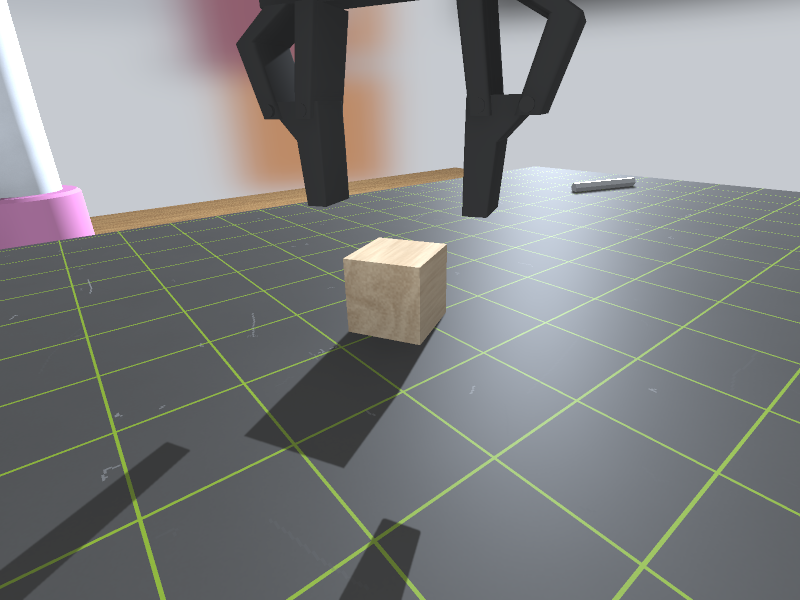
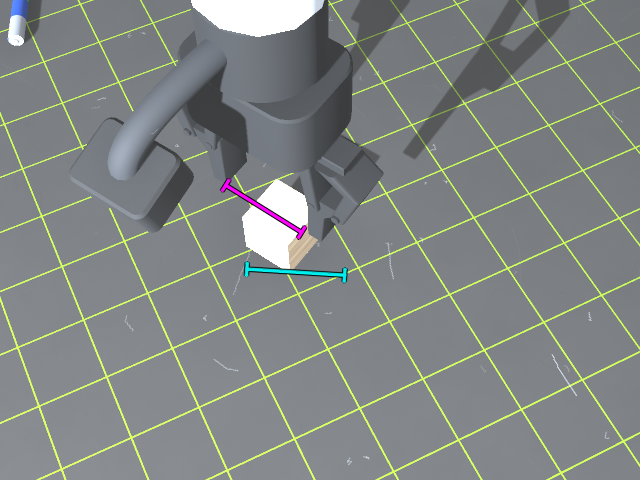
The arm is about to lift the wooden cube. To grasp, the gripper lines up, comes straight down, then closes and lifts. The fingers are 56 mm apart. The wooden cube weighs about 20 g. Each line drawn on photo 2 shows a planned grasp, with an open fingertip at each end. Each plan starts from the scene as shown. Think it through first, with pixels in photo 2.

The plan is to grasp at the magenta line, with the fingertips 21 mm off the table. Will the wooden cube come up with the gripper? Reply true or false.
Open fingertips: [225, 185] and [301, 232]
Way in: a finger hits the wooden cube at [311, 211].
Answer: false

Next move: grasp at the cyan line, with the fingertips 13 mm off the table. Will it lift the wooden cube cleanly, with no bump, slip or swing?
Open fingertips: [246, 269] and [344, 275]
Way in: clear.
The fingers overlap it by 20 mm from their tips.
They meet a corner or a slope.
That's too steep for friction to hold.
Answer: No.
